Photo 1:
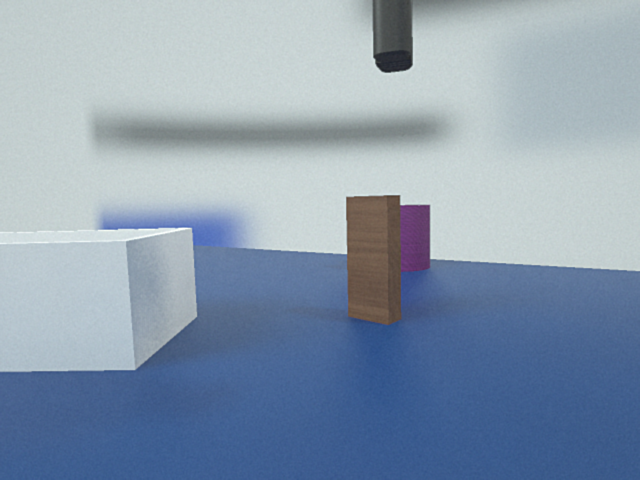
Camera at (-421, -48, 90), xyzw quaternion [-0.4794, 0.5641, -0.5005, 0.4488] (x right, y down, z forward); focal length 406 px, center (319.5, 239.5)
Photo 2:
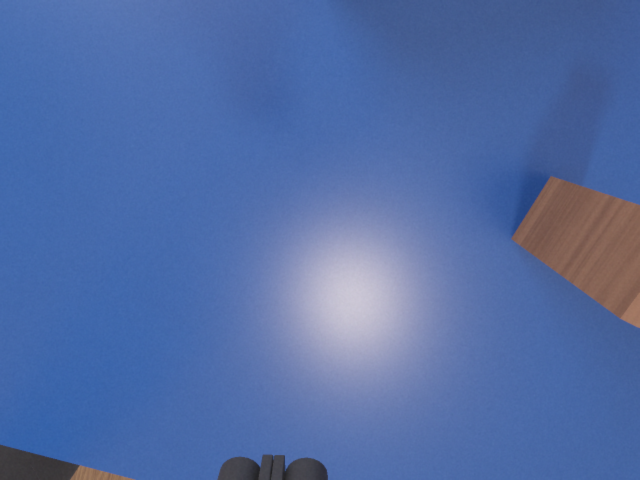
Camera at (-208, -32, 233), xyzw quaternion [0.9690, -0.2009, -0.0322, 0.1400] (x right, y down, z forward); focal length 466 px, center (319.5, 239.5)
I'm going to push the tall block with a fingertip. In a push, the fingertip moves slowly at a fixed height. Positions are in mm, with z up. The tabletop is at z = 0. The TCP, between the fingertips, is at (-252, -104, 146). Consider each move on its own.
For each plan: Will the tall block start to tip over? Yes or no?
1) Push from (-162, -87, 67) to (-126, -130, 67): Yes
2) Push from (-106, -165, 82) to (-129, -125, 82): Yes
